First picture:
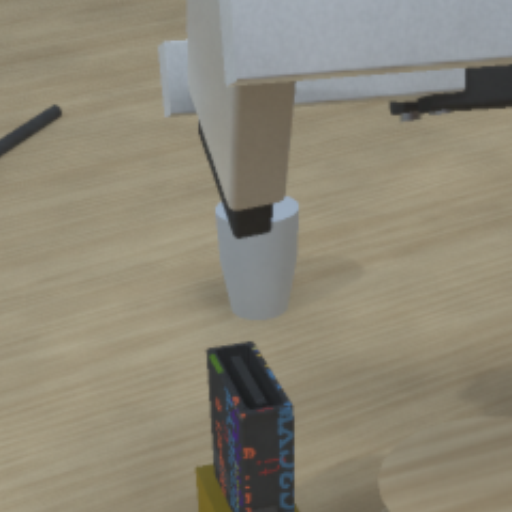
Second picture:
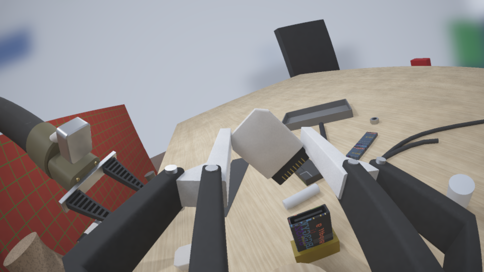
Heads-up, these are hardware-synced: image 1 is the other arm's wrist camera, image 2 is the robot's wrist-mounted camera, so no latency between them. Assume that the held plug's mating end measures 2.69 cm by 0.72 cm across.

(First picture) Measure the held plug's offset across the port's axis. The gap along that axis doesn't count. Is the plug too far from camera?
No

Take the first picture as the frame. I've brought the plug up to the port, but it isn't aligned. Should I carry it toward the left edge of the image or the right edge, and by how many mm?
The right edge, 1.1 mm

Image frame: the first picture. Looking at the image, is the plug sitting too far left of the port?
Yes

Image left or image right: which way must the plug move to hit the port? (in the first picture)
Image right

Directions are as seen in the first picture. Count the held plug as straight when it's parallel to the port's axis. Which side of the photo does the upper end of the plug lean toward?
The right.

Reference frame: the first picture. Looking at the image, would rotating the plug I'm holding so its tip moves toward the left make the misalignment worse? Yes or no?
Yes

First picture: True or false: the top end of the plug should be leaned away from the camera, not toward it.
True

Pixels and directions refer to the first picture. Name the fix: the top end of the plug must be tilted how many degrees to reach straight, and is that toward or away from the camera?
28 degrees away from the camera

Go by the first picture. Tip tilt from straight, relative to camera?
28° away from the camera.
